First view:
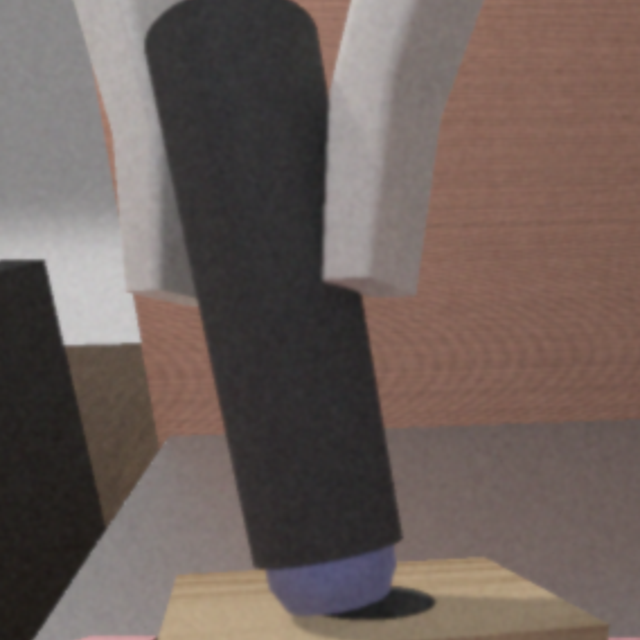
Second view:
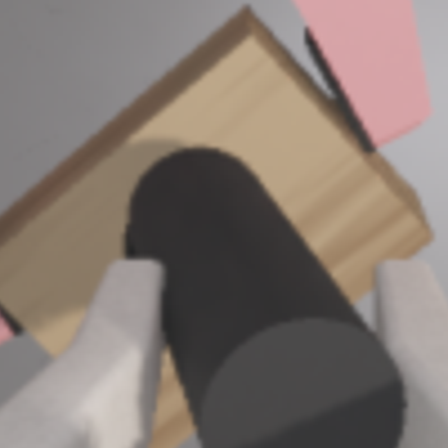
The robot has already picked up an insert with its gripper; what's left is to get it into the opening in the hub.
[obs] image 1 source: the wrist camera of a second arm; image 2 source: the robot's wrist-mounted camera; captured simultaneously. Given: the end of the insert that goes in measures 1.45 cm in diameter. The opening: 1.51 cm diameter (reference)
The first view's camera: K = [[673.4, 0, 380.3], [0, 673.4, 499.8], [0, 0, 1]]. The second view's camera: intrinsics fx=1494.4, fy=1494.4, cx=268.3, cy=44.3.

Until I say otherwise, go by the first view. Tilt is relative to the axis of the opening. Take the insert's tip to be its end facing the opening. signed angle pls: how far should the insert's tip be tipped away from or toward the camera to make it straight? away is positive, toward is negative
+3°

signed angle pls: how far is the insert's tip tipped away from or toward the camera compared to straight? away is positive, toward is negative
-3°

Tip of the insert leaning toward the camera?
Yes

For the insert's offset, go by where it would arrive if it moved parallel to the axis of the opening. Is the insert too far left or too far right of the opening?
left

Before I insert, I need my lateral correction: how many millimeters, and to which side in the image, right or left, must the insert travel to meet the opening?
3.7 mm, right

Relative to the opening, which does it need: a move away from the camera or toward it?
away

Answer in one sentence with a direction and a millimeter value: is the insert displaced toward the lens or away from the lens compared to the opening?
It is displaced 5.5 mm toward the lens.

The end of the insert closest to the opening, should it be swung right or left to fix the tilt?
It should be swung left.

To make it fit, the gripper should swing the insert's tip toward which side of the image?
Left

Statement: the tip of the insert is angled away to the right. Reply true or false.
true
